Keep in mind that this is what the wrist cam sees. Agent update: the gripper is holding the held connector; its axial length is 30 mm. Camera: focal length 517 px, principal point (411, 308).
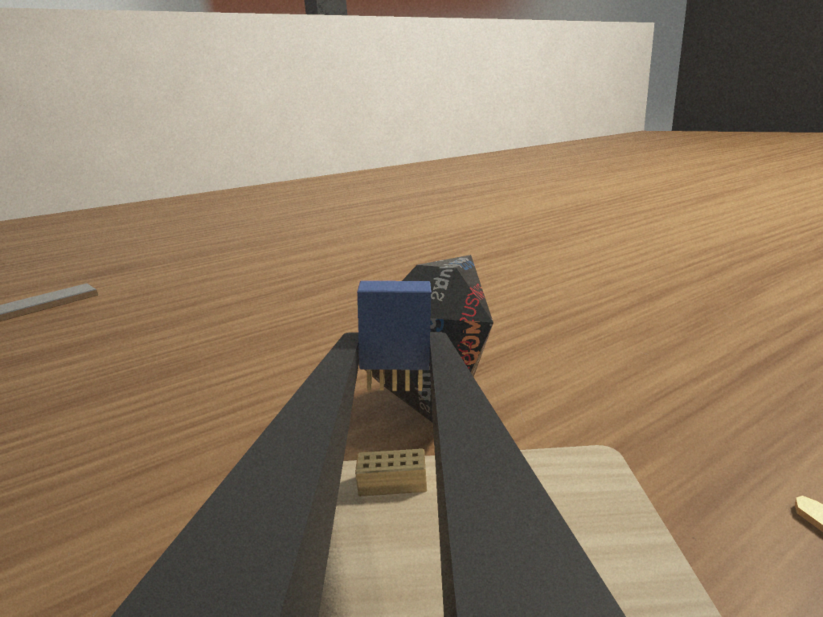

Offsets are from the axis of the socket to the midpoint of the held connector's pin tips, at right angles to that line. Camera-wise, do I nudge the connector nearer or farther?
nearer
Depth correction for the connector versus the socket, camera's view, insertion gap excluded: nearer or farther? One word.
nearer
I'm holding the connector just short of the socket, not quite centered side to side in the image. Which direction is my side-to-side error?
Rightward.
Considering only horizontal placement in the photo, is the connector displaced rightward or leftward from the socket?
It's displaced rightward.
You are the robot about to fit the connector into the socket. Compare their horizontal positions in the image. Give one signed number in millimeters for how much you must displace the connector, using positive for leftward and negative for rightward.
+3.1 mm
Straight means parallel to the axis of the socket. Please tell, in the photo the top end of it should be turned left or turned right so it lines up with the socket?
left
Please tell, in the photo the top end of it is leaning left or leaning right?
right
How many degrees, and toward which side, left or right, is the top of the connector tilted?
4 degrees, right
